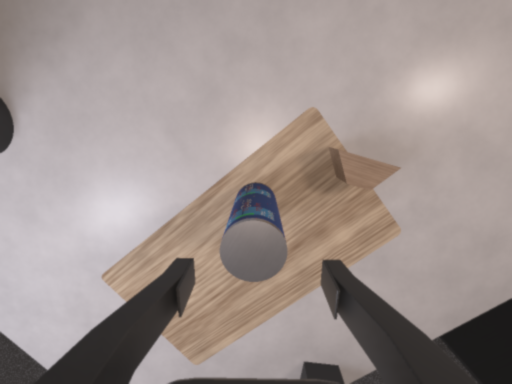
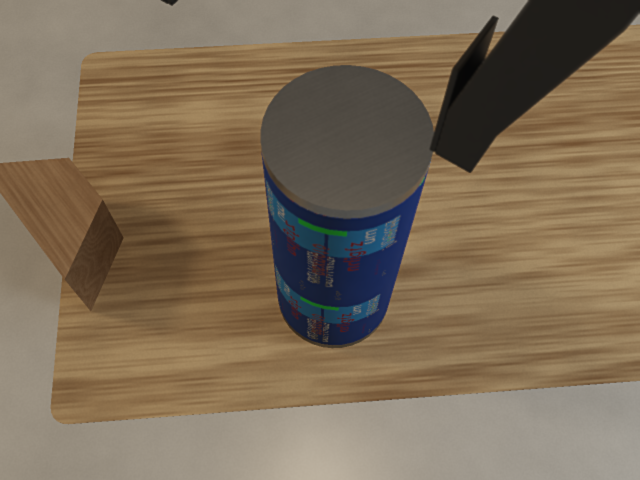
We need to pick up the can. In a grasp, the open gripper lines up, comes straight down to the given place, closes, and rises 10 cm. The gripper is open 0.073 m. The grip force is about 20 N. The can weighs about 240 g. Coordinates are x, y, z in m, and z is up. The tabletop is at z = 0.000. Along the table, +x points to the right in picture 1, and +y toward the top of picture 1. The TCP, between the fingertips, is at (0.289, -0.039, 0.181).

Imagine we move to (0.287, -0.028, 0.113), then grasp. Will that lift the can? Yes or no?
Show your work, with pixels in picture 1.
Open fingertips: (212, 213) and (300, 214)
Their height above the table: 0.113 m
Way in: clear.
The fingers overlap it by 0.021 m from their tips.
They meet a corner or a slope.
That's too steep for friction to hold.
Answer: No

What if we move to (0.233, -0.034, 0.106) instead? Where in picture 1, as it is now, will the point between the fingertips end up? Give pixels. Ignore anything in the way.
(194, 216)

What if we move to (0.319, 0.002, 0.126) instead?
(298, 182)

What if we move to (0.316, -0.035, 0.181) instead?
(305, 265)

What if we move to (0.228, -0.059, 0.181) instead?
(156, 300)
